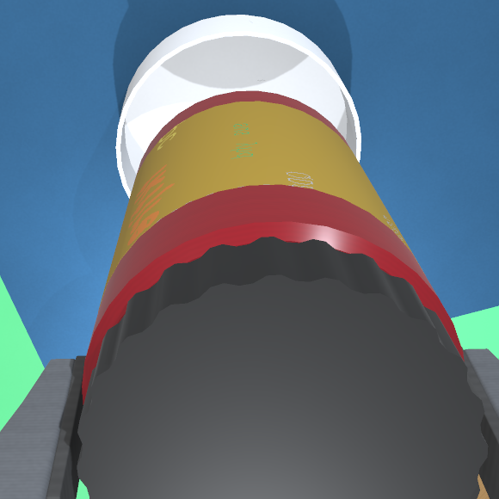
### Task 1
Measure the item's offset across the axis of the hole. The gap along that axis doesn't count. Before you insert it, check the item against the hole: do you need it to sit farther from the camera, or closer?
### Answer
Closer

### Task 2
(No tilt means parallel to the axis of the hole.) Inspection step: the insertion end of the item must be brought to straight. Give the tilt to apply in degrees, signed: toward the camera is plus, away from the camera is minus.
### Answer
6°

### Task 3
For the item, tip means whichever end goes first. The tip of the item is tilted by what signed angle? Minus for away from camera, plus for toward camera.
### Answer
-6°

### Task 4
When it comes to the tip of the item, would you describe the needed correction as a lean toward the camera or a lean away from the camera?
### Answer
Toward
